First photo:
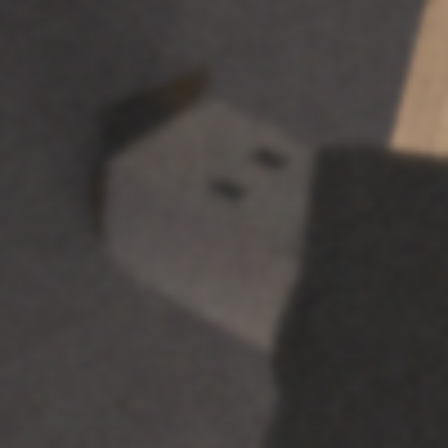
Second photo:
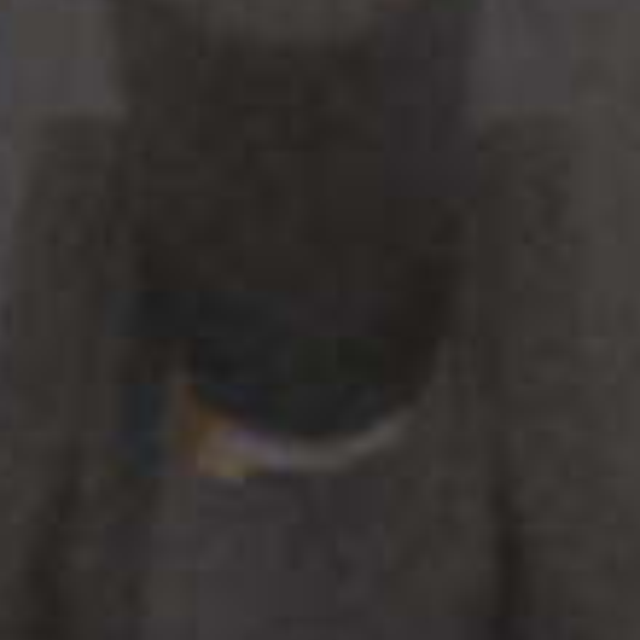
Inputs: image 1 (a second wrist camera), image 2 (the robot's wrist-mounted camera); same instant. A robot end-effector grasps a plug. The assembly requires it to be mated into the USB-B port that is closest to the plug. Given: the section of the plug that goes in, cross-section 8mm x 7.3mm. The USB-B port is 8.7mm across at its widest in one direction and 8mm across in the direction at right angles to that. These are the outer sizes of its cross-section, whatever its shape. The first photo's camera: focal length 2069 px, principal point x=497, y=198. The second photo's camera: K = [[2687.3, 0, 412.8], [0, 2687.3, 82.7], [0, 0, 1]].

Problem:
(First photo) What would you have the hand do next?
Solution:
Twist the plug 9 deg clockwise, as seen from its rear end. Move the plug 1.2 mm toward the top of the picture and 1.1 mm toward the viewer. Then guide it straight in.
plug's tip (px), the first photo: x=151, y=184
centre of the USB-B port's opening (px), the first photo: x=146, y=153
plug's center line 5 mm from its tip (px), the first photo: x=230, y=226
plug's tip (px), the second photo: x=312, y=379
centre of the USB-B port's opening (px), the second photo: x=274, y=382
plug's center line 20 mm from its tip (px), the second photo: x=305, y=213
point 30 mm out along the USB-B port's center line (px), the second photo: x=238, y=125
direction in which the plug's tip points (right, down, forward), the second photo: [-0.02, 0.40, 0.92]
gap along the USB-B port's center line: 0.5 mm
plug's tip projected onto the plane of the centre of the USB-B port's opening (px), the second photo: x=312, y=382
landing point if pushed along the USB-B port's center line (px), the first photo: x=143, y=180
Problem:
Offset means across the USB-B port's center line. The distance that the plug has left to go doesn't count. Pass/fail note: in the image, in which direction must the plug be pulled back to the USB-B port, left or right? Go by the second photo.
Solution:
Left
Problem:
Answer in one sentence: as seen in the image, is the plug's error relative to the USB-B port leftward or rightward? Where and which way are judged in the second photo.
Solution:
Its error is rightward.
